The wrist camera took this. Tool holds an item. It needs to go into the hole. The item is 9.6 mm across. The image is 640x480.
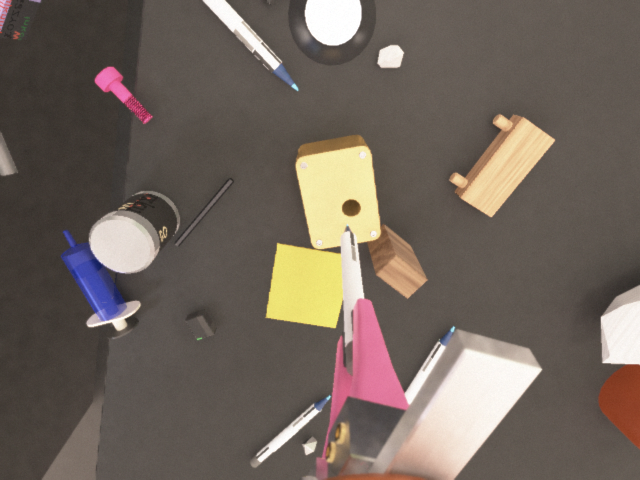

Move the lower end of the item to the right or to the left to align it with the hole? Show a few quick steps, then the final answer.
Leading end at [347, 224], hole at [351, 208]
Gap along the axis ≈ 8.0 mm
Pushed straight in, it lands at [346, 220]
Its miss has a component of 7.0 px to the left
Scale that way ≈ 1.53 px/mm
Offset = 7.0 / 1.53 = 4.6 mm
So: Right
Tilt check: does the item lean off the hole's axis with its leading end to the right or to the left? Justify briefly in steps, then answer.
Leading end at [347, 224]
50 mm back along its center line: [350, 266]
If it were straight, that would be at [353, 260]
The difference has a component of 3.9 px to the left
At about 1.9 px/mm, that's 3.9 / 1.9 = 2.1 mm
Its tail end leans asin(2.1 / 50) = 2° that way, so its leading end points to the right
So: Right
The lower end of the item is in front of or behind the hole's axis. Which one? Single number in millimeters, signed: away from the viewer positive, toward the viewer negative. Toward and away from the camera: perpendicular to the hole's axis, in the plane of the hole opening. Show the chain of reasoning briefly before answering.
Leading end at [347, 224], hole at [351, 208]
Gap along the axis ≈ 8.0 mm
Pushed straight in, it lands at [346, 220]
Its miss has a component of 10.5 px away from the viewer
Scale that way ≈ 1.43 px/mm
Offset = 10.5 / 1.43 = 7.3 mm
So: +7.3
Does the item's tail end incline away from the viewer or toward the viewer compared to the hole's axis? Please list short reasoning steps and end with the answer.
If it were straight, the item would be seen about 23° from end-on
It's seen about 26° from end-on
Its tail end leans 26 - 23 = 3° away from the viewer, so its leading end points toward the viewer
So: Away
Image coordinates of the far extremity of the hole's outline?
[352, 216]
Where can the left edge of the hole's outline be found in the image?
[342, 210]
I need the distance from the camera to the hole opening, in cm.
25.8 cm
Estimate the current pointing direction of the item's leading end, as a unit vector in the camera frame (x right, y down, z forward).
[0.02, -0.47, 0.88]
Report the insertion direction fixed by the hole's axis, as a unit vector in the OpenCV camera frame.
[-0.01, -0.41, 0.91]
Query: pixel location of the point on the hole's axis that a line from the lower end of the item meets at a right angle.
[352, 212]
